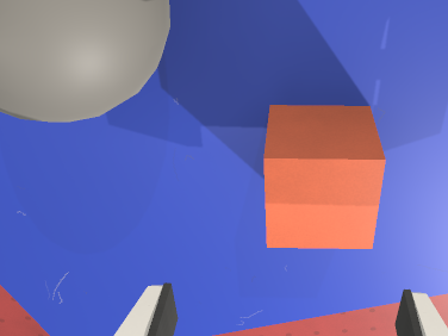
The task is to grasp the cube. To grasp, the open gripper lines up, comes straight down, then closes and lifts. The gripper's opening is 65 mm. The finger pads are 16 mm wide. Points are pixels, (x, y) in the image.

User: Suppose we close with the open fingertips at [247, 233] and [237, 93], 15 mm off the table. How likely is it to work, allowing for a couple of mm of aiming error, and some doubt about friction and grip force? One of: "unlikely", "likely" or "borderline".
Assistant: unlikely
